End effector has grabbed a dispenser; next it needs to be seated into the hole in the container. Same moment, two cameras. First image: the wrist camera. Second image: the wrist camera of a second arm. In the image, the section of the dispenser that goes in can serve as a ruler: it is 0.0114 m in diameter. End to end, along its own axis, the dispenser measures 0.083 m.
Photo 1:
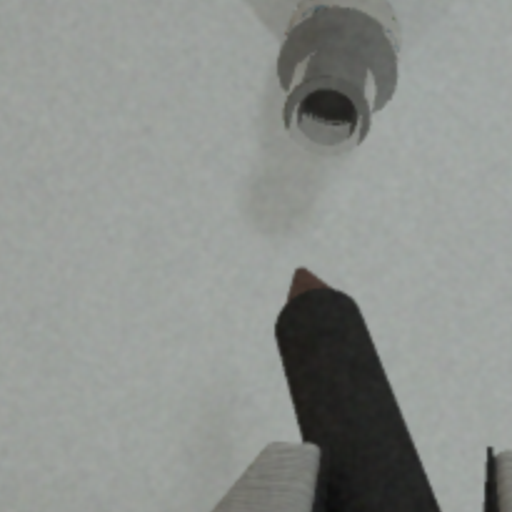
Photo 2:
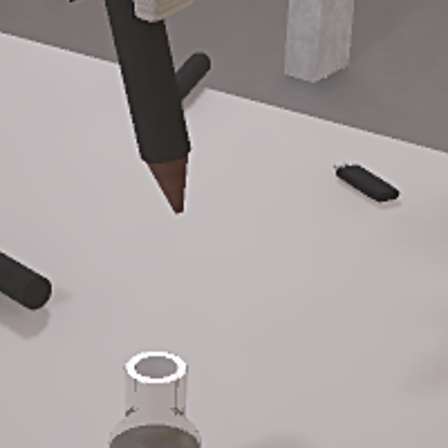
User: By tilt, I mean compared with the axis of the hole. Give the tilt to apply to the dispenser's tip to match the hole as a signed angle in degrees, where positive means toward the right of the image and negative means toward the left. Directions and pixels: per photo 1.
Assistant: +15.3°
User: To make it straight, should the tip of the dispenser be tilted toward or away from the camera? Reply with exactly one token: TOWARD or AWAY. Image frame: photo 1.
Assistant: TOWARD
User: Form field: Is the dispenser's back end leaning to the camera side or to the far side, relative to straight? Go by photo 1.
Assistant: The back end leans 4.3° to the camera side.
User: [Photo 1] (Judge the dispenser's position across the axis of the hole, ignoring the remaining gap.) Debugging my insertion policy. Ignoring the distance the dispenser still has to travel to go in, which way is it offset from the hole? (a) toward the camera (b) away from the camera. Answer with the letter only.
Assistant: b
